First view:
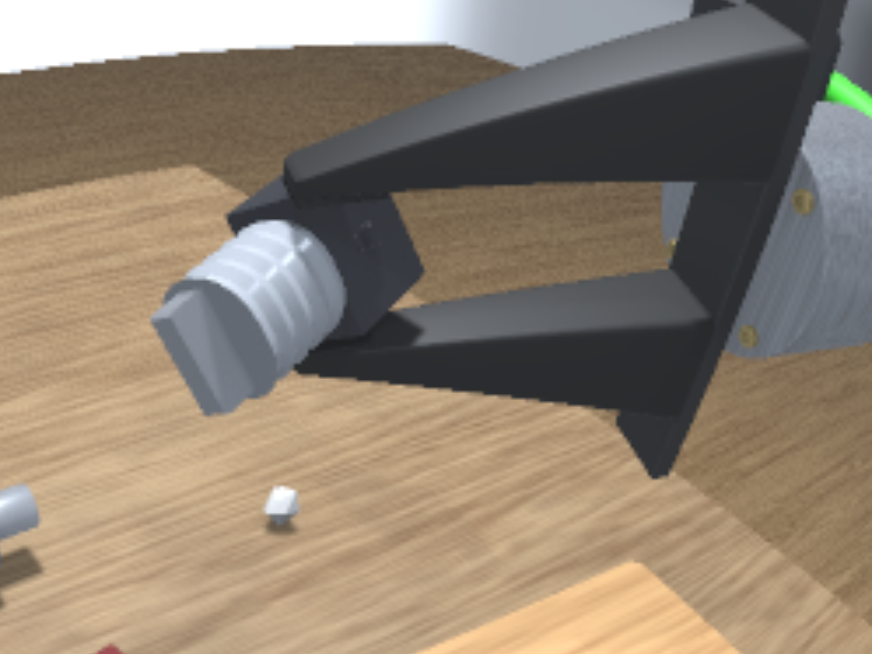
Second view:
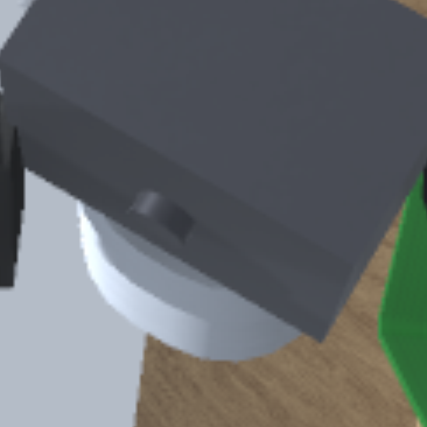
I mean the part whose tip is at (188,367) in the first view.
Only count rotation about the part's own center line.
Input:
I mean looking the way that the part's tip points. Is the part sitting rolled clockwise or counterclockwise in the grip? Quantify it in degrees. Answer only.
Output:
31° clockwise

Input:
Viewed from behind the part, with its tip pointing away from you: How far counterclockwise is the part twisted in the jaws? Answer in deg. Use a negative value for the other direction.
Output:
-31

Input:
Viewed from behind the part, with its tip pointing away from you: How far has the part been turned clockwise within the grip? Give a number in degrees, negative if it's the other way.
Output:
31
